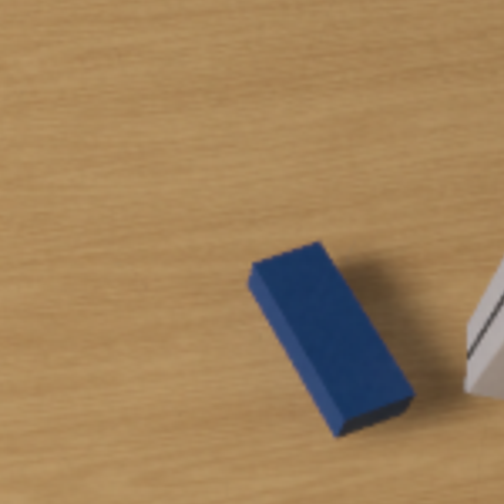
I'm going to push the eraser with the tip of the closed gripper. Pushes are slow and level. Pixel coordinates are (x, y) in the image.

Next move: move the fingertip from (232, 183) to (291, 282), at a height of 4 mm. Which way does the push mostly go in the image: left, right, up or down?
down

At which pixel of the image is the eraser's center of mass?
(327, 336)

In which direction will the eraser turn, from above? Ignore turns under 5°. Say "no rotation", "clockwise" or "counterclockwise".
no rotation
